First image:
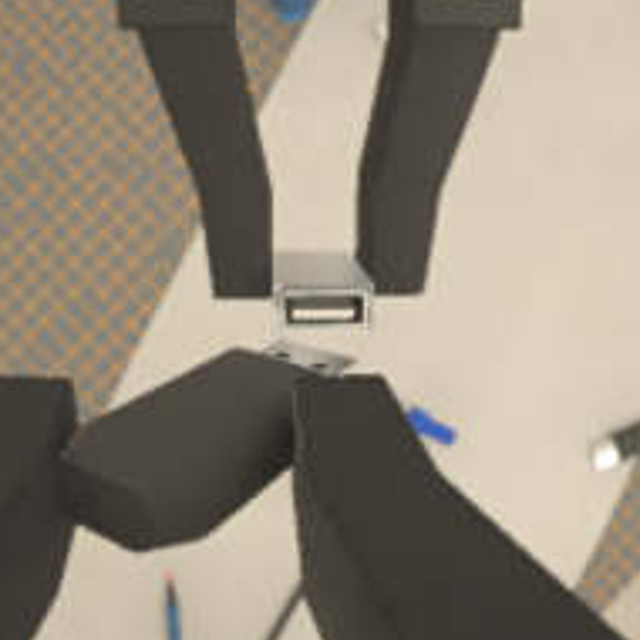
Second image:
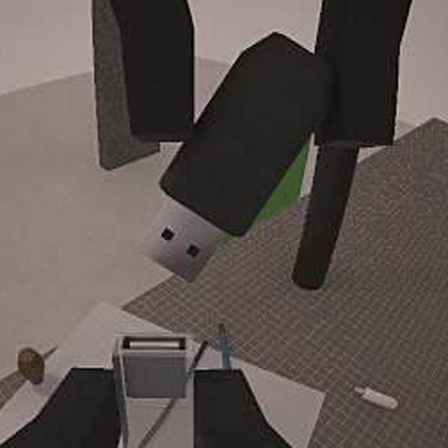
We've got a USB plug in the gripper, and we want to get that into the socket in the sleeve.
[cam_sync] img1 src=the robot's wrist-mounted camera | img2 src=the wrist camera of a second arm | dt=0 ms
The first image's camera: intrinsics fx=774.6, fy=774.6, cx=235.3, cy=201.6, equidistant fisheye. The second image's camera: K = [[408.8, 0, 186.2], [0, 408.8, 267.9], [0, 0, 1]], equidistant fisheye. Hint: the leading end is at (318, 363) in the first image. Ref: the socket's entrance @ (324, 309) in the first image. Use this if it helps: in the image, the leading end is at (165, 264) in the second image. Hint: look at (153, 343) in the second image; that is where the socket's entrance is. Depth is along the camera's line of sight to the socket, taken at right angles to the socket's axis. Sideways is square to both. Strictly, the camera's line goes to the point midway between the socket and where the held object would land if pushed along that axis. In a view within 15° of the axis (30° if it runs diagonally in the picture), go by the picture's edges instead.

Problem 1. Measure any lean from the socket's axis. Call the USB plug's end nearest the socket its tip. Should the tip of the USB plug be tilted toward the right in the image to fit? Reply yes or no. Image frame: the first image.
no
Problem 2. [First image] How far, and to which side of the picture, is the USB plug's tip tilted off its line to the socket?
30° to the right
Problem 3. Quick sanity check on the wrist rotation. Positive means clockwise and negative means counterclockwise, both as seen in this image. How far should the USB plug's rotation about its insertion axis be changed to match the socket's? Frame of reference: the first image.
-7°
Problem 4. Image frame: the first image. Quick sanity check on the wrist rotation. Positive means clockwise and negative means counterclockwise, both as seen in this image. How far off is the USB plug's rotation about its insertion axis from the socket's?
7°
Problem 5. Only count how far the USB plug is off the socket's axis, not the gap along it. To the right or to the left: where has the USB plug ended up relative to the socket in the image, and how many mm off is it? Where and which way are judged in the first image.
To the left, 3.6 mm
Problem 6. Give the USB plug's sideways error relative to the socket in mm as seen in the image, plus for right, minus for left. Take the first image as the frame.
-3.6 mm
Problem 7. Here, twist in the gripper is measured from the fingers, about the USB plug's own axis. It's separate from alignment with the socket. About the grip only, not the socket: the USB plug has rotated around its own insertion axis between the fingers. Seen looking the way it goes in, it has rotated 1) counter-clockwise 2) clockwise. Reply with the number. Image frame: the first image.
2
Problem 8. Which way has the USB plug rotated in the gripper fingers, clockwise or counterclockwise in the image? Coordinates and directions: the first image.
Clockwise
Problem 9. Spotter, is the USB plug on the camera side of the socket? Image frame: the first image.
No
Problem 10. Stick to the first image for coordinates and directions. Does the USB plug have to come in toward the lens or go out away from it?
in
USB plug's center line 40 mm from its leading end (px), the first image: (136, 484)
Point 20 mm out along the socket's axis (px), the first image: (341, 347)
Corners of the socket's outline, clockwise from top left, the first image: (285, 295), (363, 294), (362, 323), (285, 325)
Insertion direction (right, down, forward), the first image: [0.00, -0.11, 0.99]
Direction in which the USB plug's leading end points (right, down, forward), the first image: [0.53, -0.13, 0.84]
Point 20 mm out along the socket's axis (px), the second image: (149, 245)
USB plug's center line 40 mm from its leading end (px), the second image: (287, 78)
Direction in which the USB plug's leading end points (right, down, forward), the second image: [-0.52, 0.79, 0.31]
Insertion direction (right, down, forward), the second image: [0.00, 0.92, 0.39]
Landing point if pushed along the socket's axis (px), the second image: (167, 332)
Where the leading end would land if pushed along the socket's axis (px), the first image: (308, 333)
